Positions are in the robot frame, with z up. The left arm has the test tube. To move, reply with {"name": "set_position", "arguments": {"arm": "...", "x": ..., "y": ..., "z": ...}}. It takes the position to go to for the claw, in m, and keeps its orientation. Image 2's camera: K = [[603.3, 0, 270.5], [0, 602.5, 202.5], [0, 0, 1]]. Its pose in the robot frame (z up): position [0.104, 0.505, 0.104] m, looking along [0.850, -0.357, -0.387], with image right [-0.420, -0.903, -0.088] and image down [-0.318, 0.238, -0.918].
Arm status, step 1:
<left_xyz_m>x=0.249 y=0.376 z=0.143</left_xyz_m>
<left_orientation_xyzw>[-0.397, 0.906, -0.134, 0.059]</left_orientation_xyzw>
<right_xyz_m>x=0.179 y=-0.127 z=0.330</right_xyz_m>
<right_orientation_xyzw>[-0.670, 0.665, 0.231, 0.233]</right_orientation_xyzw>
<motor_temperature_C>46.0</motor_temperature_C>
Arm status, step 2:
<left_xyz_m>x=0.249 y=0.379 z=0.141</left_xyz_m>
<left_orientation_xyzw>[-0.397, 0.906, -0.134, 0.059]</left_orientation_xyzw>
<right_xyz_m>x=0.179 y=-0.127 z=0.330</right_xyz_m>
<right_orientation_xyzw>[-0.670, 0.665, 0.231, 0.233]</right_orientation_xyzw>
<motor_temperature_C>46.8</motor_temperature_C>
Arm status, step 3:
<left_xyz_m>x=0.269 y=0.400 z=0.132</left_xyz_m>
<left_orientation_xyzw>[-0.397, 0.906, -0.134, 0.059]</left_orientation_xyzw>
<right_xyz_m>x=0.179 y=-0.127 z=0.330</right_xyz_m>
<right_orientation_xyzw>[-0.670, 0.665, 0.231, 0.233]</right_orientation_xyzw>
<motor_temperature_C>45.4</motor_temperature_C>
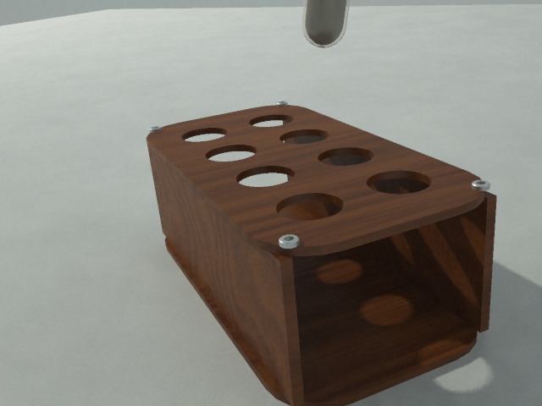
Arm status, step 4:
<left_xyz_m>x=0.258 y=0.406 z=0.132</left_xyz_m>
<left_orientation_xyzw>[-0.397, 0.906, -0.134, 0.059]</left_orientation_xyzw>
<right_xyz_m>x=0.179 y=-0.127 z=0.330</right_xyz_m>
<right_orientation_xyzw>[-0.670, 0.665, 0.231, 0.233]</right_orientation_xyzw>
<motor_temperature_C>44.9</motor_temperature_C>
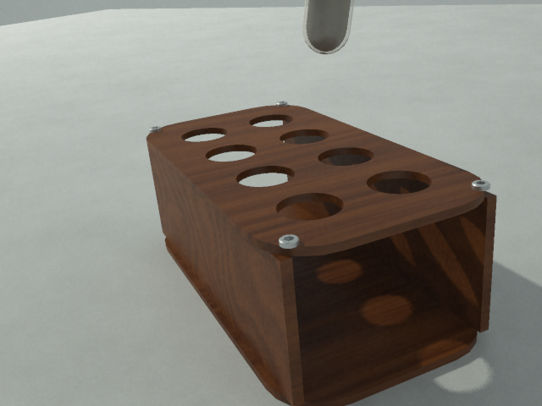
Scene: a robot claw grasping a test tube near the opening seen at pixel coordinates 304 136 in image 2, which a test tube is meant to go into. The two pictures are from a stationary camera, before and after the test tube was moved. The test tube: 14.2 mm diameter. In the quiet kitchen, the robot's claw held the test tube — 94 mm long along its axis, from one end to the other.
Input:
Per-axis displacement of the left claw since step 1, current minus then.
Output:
x=0.009 y=0.030 z=-0.011
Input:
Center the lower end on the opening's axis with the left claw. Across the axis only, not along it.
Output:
{"name": "set_position", "arguments": {"arm": "left", "x": 0.272, "y": 0.407, "z": 0.132}}
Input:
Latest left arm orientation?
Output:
[-0.397, 0.906, -0.134, 0.059]
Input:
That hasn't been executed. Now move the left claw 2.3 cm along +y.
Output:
{"name": "set_position", "arguments": {"arm": "left", "x": 0.258, "y": 0.429, "z": 0.132}}
